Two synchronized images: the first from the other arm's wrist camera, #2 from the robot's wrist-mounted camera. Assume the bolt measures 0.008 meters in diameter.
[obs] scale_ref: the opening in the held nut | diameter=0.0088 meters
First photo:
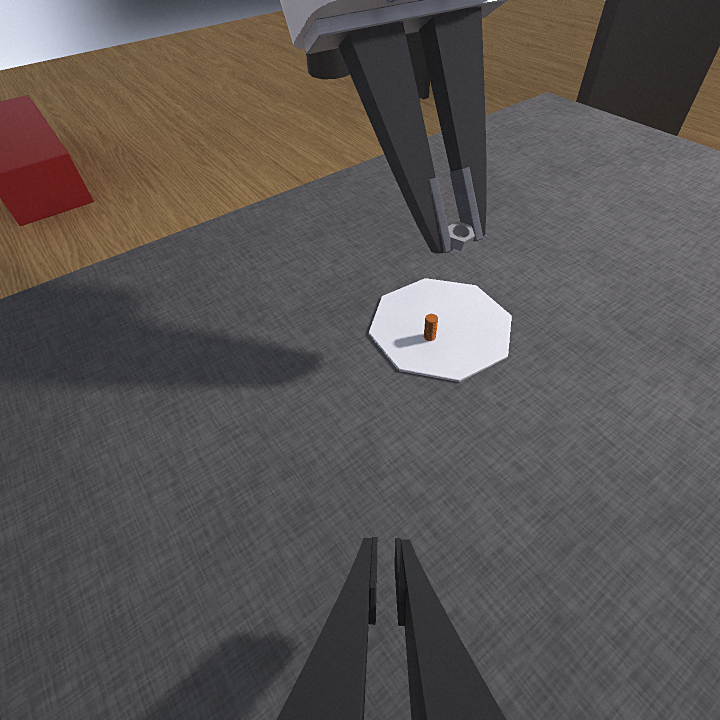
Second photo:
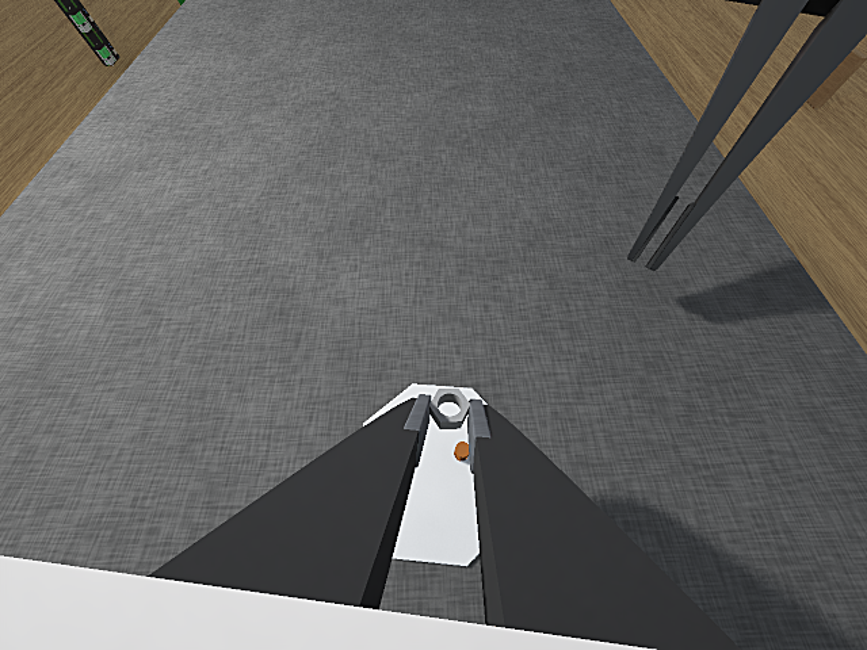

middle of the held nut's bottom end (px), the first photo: (457, 241)
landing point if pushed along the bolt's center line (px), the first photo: (447, 317)
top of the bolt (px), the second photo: (462, 449)
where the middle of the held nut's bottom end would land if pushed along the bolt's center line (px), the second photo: (447, 438)
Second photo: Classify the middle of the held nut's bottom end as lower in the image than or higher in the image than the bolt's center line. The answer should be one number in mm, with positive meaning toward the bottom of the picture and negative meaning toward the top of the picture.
-5.3
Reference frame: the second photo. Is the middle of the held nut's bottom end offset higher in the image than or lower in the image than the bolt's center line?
higher
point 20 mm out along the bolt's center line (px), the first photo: (434, 292)
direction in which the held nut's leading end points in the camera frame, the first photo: [-0.05, 0.50, 0.86]
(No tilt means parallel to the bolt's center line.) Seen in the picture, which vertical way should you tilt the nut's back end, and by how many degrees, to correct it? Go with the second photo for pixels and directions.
Down, 11°
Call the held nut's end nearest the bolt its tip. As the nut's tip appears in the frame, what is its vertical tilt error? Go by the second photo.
Tip tilted down
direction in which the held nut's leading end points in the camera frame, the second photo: [0.00, 0.64, 0.77]
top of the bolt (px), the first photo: (431, 317)
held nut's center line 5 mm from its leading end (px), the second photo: (449, 406)
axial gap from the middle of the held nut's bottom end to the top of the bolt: 54.2 mm
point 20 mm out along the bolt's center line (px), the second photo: (465, 442)
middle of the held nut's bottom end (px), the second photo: (449, 412)
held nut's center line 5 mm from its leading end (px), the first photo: (460, 234)
